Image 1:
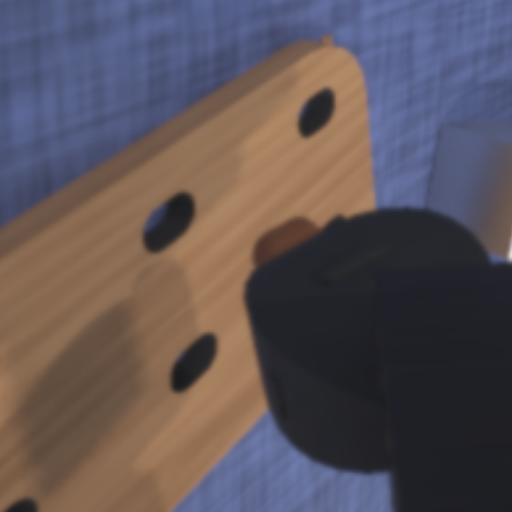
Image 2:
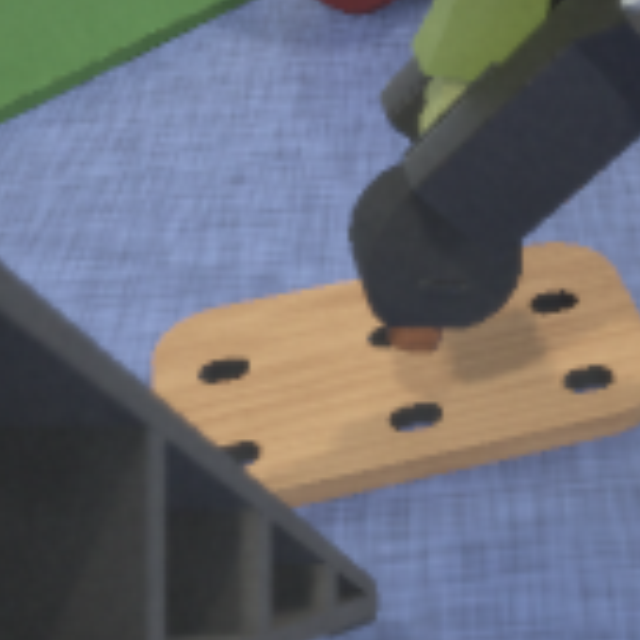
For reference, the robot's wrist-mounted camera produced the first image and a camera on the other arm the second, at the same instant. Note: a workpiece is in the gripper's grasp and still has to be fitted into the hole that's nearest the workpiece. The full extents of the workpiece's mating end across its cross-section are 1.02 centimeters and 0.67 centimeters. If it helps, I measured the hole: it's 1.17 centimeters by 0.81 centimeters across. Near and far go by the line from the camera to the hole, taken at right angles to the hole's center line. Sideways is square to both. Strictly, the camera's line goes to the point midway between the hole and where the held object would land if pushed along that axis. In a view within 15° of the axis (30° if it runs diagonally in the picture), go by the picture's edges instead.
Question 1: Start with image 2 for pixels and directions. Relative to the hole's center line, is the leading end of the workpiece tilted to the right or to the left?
left
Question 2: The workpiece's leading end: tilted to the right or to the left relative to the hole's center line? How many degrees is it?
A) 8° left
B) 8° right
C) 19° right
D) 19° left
D
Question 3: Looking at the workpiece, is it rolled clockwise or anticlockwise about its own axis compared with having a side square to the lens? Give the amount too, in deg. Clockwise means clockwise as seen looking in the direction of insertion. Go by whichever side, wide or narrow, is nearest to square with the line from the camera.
Can't tell exactly from this view: somewhere between 13° anticlockwise and 48° anticlockwise. I'd look again from closer, or from another side.
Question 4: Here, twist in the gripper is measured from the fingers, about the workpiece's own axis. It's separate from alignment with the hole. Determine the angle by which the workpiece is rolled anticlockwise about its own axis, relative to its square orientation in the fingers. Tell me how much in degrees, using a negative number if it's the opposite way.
3
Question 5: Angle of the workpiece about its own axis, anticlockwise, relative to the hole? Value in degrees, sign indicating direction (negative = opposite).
3
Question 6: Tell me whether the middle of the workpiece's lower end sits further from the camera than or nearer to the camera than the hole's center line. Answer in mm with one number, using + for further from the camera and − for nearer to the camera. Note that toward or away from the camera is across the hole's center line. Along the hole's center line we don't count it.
-7.4
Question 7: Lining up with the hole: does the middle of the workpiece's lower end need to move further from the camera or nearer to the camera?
further
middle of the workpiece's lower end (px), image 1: (282, 243)
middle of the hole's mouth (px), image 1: (169, 222)
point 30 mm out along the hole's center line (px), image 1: (321, 293)
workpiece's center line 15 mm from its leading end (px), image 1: (346, 301)
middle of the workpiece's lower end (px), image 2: (413, 342)
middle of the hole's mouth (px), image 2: (415, 416)
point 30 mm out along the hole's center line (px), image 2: (394, 301)
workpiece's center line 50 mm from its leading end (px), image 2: (471, 95)
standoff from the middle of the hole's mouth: 25.4 mm
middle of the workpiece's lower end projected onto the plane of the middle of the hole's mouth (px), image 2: (430, 438)
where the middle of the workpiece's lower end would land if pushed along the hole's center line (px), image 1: (154, 187)
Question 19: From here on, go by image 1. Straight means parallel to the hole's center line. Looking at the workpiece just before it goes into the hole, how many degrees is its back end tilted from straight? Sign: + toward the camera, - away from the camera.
+14°
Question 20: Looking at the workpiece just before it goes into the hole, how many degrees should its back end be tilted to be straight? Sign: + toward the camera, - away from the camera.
-14°
